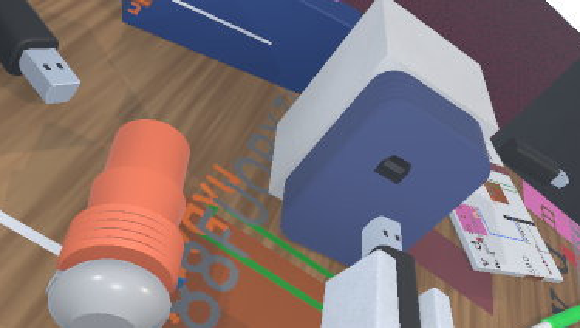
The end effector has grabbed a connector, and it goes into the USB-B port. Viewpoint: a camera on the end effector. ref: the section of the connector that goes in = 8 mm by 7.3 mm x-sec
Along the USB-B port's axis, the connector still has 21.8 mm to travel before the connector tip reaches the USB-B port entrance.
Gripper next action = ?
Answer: Roll the connector 6° clockwise, as seen from its back end. Shift the connector 4.2 mm right. Then push it straight in.
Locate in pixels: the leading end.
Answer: (382, 227)
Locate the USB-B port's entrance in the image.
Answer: (394, 168)
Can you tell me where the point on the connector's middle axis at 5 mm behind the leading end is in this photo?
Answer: (383, 242)
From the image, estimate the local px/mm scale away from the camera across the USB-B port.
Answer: 2.8
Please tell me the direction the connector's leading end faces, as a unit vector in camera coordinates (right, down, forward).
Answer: [-0.06, -0.72, 0.69]
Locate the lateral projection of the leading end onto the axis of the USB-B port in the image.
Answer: (399, 225)
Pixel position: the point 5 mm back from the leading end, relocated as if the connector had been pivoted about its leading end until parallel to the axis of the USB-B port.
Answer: (383, 242)
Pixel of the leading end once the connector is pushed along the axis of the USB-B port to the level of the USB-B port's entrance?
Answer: (379, 170)
